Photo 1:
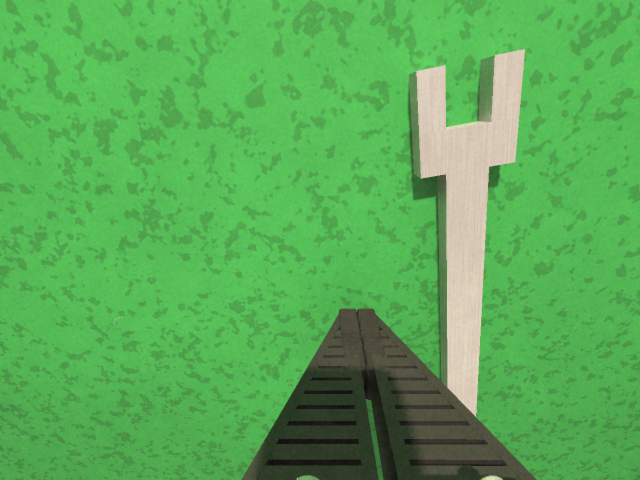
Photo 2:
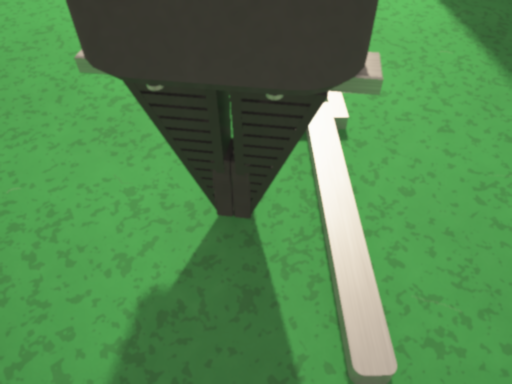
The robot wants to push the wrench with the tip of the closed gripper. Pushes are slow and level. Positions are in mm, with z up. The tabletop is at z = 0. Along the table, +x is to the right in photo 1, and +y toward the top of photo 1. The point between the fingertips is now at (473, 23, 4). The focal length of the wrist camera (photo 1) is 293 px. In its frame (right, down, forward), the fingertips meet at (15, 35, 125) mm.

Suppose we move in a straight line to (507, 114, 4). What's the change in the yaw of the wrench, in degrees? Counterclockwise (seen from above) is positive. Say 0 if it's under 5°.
-16
